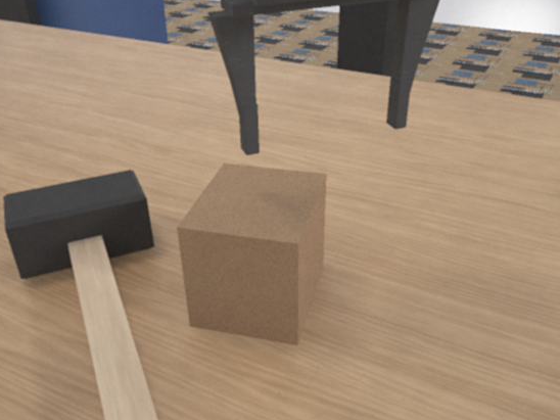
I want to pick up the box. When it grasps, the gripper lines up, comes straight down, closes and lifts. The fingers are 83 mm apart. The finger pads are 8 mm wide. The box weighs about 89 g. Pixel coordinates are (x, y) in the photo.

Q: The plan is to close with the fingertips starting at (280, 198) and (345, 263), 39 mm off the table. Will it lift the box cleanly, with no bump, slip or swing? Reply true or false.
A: false
